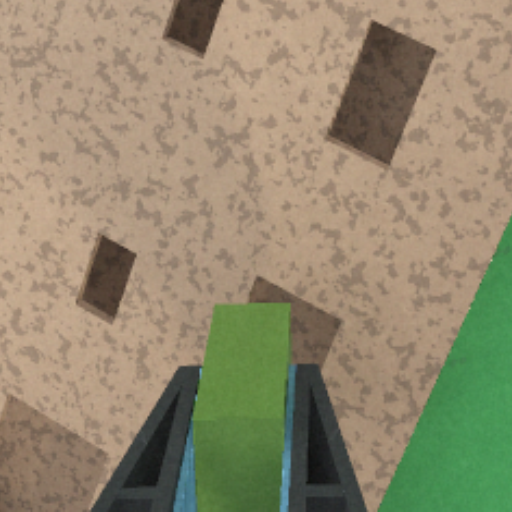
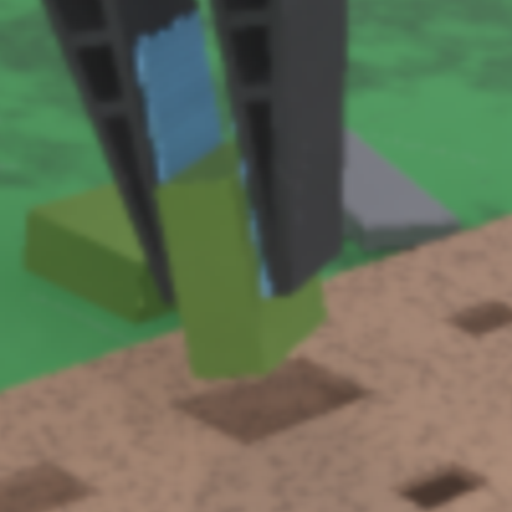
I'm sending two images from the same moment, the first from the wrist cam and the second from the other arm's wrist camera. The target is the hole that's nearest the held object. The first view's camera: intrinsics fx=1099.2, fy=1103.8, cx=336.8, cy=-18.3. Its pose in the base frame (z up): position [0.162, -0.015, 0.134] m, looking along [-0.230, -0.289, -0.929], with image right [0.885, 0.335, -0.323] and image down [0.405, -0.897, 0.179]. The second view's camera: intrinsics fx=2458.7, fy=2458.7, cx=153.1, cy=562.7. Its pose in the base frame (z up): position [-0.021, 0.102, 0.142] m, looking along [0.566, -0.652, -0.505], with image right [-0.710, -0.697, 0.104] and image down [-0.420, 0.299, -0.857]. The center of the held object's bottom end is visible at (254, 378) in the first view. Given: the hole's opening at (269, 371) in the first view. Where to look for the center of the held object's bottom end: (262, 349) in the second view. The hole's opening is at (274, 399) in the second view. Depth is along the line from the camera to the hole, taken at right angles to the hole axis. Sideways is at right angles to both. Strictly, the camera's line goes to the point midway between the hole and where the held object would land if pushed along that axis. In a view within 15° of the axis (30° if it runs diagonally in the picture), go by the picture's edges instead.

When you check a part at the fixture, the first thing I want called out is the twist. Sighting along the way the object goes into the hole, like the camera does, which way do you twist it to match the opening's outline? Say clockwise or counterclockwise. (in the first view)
clockwise
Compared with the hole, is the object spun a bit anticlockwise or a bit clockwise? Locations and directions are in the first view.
anticlockwise
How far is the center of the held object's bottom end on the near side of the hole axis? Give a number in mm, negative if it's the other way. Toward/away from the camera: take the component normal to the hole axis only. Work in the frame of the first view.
3.6
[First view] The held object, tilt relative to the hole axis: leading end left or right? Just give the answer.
Left
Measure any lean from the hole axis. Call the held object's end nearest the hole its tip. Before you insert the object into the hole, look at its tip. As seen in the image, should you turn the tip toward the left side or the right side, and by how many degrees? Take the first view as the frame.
The right side, 17 degrees
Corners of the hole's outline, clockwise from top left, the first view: (256, 274), (341, 320), (281, 465), (201, 418)
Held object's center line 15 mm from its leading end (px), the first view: (246, 458)
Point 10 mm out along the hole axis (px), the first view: (238, 413)
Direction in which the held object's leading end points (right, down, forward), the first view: [-0.01, -0.23, 0.97]
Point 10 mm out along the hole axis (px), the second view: (285, 322)
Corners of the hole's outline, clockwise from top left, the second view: (168, 404), (300, 355), (376, 393), (245, 445)
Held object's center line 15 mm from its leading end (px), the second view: (239, 224)
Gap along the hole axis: 7.6 mm
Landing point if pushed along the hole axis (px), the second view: (253, 407)
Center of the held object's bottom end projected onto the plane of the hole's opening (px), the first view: (278, 348)
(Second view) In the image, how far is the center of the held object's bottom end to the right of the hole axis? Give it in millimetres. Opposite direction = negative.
-2.2
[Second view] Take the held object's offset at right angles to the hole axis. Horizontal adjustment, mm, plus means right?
2.2 mm
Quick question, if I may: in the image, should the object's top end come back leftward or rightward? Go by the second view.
It should come back 18° rightward.
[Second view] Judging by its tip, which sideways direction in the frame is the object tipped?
Right
